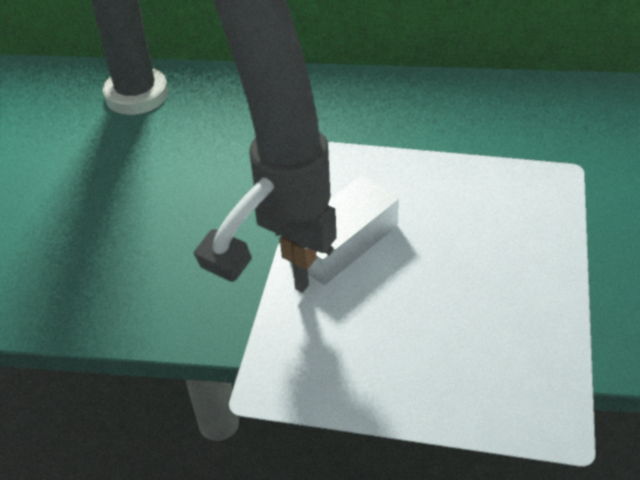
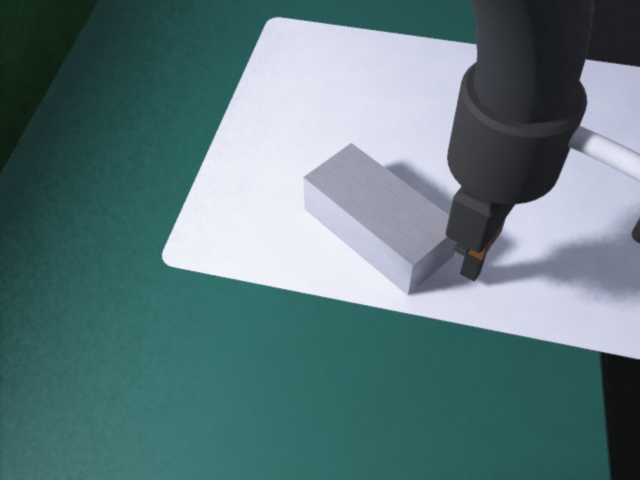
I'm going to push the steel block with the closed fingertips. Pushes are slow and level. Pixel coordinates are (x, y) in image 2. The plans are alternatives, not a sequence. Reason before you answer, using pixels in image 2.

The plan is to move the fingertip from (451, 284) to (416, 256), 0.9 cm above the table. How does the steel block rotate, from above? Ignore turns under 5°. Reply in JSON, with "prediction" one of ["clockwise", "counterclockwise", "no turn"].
Center of mass: (378, 216)
The line of the push goes through the center of mass.
That leaves almost no lever to turn it.
Answer: {"prediction": "no turn"}

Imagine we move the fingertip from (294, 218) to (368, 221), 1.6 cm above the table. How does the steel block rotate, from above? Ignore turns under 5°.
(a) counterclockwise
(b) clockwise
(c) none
Center of mass: (378, 216)
The line of the push goes through the center of mass.
The fingertip meets that side 46° from head-on, so it slides along it, and the force ends up left of the center of mass.
That turns it clockwise.
Answer: b

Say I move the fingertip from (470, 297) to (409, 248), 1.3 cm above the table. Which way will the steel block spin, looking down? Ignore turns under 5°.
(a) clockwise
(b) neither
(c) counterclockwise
Center of mass: (378, 216)
The line of the push goes through the center of mass.
That leaves almost no lever to turn it.
Answer: b
